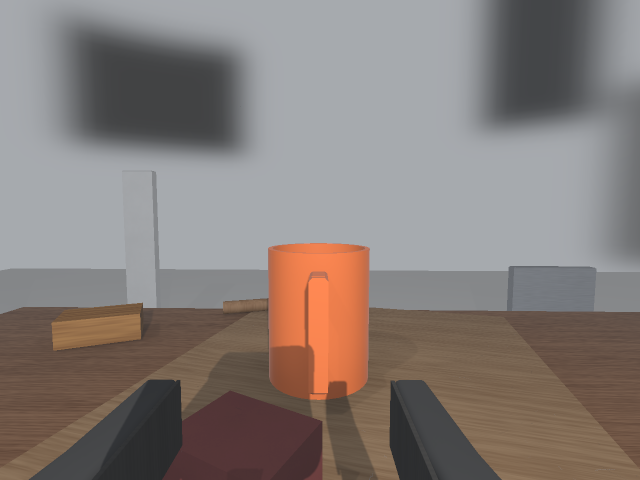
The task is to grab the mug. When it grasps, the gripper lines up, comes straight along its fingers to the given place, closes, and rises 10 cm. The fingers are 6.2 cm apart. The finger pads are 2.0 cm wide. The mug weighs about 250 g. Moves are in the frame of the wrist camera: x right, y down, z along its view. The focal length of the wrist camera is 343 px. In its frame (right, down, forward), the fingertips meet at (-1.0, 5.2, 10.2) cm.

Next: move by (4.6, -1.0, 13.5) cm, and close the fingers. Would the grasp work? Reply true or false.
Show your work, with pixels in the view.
Open fingertips: (326, 299) and (416, 299)
Their height above the table: 7.2 cm
Way in: a finger hits the mug at (325, 327).
Answer: false

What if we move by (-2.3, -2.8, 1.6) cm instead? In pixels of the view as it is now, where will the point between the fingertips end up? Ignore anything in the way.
(225, 307)

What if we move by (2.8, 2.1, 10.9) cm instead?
(349, 358)

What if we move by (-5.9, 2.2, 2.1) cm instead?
(126, 443)

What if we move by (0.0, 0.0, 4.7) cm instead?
(296, 358)

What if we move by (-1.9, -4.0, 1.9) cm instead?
(238, 273)

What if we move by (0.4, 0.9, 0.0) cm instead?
(300, 444)
